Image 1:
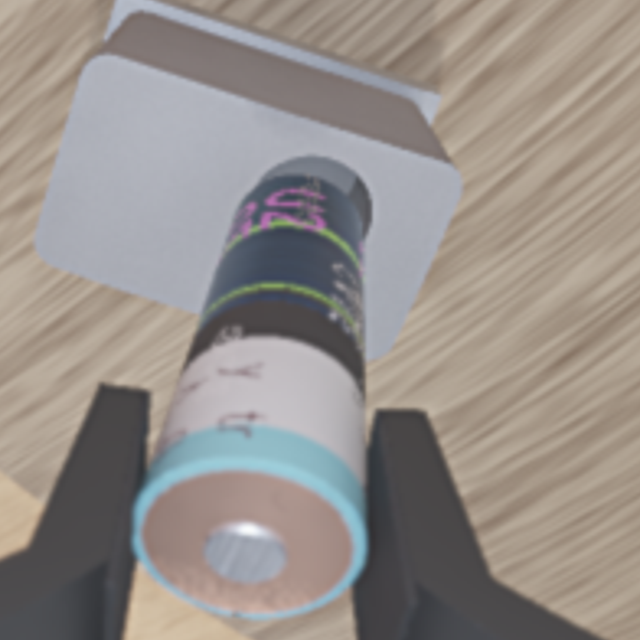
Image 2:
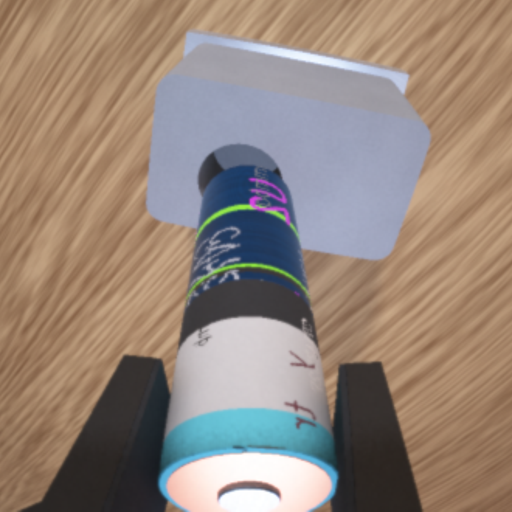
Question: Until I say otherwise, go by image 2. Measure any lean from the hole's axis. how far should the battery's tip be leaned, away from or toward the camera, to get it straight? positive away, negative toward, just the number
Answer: -2°
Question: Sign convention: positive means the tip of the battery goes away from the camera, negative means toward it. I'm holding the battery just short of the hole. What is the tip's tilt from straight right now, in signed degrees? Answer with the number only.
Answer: 2
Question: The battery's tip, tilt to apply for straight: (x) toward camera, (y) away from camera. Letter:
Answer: x
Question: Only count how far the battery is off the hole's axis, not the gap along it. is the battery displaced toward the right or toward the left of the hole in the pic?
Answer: toward the right
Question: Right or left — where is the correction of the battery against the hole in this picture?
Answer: Left
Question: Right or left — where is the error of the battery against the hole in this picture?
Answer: Right
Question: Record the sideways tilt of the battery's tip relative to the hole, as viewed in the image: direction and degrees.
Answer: Left, 5°
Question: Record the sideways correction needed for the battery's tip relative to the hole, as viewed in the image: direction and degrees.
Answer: Right, 5°
